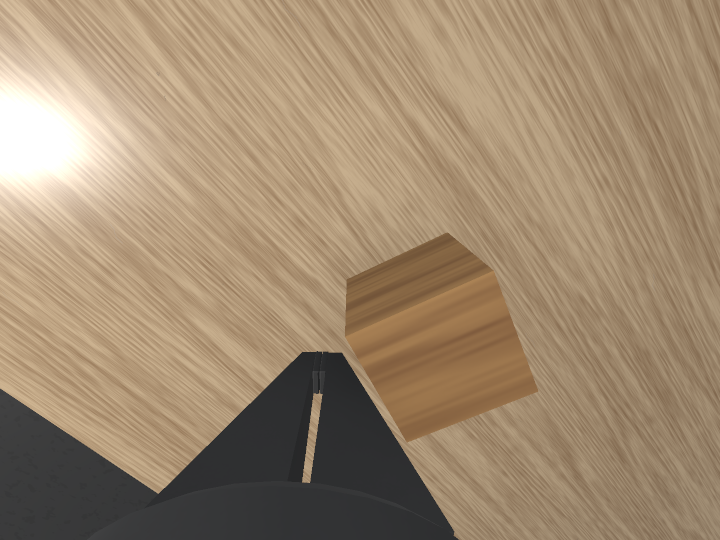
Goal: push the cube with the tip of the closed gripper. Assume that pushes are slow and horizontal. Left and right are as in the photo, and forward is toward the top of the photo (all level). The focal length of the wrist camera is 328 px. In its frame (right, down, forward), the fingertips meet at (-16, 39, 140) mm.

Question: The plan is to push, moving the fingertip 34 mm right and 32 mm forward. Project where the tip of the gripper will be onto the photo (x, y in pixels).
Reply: (404, 292)

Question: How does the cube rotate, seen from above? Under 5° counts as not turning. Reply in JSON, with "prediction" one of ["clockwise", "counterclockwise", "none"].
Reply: {"prediction": "clockwise"}

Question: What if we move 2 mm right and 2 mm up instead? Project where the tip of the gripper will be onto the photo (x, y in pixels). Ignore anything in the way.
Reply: (327, 363)

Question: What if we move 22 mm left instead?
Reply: (270, 362)

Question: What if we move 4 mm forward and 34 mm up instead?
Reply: (313, 414)

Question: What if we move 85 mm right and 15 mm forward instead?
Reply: (525, 326)
